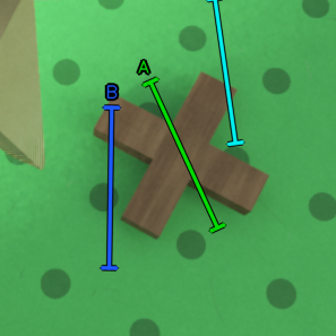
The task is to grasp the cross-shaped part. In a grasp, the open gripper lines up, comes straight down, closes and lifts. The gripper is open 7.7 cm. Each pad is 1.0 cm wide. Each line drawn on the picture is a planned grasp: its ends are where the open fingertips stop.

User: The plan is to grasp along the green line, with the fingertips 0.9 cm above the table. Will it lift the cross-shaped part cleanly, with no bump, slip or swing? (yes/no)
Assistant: yes
